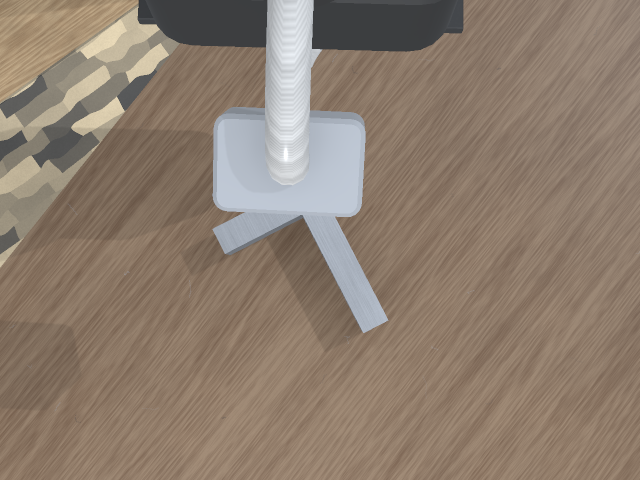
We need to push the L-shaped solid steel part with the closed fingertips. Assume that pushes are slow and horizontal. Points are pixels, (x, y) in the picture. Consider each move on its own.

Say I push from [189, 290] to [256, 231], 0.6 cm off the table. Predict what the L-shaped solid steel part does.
It slides, and turns clockwise by about 20° (seen from above).

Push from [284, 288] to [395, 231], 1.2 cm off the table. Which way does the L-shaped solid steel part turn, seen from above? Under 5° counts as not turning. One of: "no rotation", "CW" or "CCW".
CCW

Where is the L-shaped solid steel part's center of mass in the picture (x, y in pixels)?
[310, 244]

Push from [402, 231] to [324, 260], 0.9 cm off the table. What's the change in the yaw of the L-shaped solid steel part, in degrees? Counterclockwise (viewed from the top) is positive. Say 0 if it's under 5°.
-20

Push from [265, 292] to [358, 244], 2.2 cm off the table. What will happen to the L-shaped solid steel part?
It slides, and turns counterclockwise by about 20° (seen from above).

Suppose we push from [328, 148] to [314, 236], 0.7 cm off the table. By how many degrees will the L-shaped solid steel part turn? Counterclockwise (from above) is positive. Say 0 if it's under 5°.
7

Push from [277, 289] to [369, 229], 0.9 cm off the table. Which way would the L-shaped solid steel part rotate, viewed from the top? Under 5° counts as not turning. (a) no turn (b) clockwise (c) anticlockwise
c

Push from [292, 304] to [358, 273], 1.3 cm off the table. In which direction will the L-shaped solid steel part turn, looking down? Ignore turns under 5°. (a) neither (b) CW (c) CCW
c

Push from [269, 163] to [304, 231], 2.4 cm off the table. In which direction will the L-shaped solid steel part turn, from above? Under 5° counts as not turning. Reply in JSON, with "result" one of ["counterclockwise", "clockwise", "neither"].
{"result": "neither"}

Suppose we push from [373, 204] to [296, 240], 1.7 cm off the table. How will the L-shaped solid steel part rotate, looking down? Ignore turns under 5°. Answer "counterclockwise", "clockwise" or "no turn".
counterclockwise
